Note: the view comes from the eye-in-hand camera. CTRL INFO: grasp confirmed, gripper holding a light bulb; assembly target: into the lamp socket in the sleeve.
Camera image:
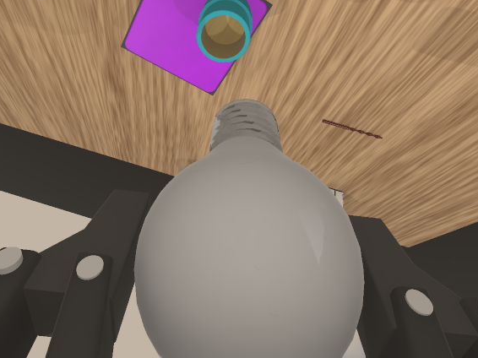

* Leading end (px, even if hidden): [245, 125]
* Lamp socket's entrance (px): [223, 37]
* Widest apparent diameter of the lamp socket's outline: 45 px
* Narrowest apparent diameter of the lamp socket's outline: 43 px
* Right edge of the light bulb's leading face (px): [274, 127]
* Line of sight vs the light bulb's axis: 33.3°
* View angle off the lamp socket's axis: 18.6°
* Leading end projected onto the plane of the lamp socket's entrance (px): [244, 53]
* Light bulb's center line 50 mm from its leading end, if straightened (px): [247, 234]

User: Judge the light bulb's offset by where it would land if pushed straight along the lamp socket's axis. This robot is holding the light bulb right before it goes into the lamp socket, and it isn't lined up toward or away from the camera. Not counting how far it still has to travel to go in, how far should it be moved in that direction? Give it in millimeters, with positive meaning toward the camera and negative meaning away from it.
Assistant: +9.2 mm

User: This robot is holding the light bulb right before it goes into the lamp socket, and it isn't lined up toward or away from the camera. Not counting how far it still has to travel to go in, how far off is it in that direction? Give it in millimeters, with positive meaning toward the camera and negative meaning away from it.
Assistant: -9.2 mm

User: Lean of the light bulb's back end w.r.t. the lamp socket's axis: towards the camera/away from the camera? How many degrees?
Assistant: Towards, 1.2°

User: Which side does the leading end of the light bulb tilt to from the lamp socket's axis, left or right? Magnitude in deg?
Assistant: Right, 0.4°

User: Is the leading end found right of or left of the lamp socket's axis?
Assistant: Right

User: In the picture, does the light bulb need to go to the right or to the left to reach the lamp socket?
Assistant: It needs to go to the left.
